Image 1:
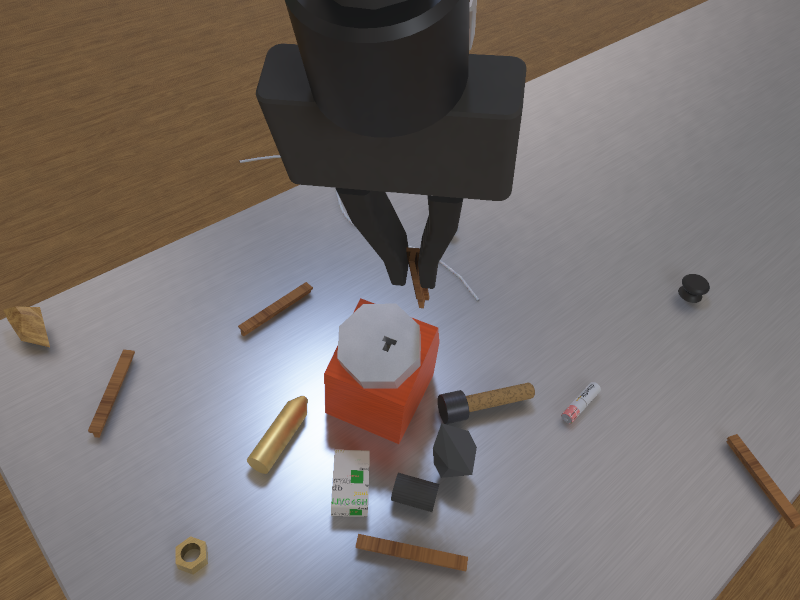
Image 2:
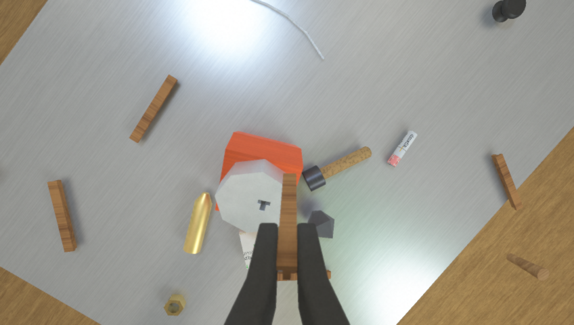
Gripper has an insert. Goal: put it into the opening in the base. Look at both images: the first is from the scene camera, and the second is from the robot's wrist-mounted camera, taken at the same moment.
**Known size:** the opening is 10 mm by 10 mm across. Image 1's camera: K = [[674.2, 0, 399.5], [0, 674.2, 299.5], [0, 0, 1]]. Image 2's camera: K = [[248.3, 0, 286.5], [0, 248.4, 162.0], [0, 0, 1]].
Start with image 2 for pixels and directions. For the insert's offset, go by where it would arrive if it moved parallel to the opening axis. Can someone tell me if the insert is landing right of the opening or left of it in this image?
It's landing right of it.

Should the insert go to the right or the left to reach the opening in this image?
The left

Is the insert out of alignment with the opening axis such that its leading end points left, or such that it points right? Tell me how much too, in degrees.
2° right

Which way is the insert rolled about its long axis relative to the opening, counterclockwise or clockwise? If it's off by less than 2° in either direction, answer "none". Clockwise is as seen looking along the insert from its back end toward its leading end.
Counterclockwise

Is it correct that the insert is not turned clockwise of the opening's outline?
Yes

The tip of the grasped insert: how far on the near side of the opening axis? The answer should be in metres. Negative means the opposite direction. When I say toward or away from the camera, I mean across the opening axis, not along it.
0.0328

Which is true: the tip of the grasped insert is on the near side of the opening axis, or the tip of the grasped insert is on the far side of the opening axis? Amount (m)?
0.0328 m to the near side

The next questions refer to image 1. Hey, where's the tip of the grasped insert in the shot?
(422, 302)

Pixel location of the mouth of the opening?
(387, 344)

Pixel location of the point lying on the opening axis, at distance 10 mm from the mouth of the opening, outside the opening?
(386, 340)

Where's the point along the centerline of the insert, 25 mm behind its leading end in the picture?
(419, 288)

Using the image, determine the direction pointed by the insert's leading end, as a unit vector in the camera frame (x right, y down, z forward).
[0.11, 0.38, 0.92]

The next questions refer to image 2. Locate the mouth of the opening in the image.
(263, 205)

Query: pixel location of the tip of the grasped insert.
(289, 178)

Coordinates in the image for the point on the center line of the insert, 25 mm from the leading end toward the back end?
(288, 200)

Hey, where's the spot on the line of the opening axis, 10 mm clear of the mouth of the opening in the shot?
(261, 214)

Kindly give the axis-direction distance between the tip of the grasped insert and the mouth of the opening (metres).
0.0086

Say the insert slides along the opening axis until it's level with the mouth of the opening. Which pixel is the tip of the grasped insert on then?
(289, 172)

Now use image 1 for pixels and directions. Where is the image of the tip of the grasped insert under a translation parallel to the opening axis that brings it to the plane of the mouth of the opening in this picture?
(422, 306)
